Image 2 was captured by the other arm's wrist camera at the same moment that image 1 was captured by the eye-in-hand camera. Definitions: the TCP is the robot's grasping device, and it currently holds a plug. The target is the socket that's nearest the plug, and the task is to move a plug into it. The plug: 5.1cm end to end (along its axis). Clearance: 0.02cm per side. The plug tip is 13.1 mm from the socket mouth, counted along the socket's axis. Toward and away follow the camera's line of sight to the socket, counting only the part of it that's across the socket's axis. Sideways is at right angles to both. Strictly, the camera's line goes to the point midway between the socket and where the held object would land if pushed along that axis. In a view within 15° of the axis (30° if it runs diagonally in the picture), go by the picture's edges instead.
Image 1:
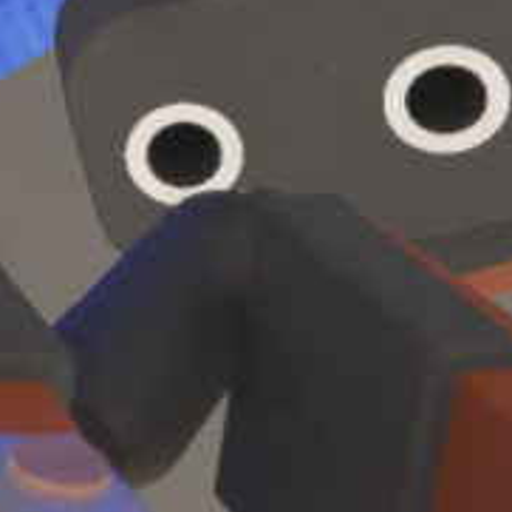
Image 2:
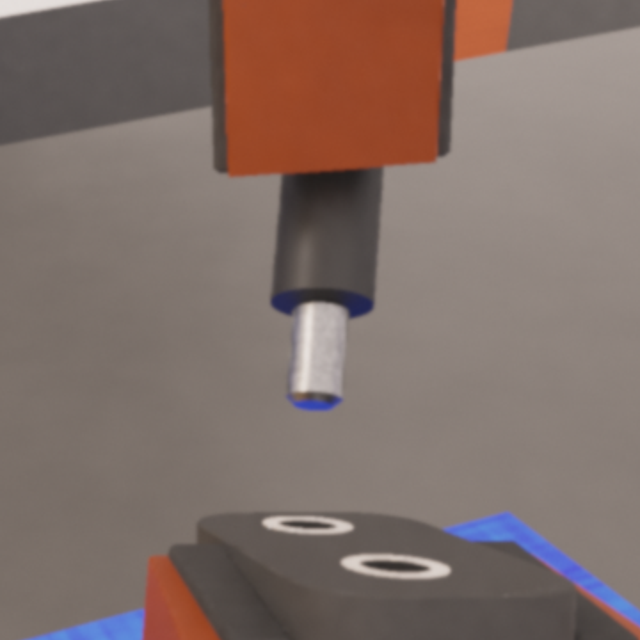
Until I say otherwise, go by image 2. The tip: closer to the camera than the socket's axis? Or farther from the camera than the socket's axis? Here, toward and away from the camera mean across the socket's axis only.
closer
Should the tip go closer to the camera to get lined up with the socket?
no
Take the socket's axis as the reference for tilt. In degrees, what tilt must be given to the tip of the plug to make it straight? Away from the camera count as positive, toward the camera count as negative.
+20°
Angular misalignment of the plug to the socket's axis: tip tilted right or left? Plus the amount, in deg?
3° left
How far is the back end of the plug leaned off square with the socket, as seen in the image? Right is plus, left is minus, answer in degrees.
3°
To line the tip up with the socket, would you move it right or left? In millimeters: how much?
0.3 mm left
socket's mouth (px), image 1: [183, 154]
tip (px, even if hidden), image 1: [260, 218]
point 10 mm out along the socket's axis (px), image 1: [199, 199]
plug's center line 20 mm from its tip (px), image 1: [196, 293]
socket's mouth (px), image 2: [307, 525]
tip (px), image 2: [313, 405]
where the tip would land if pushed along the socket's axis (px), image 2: [309, 532]
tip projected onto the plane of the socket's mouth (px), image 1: [235, 158]
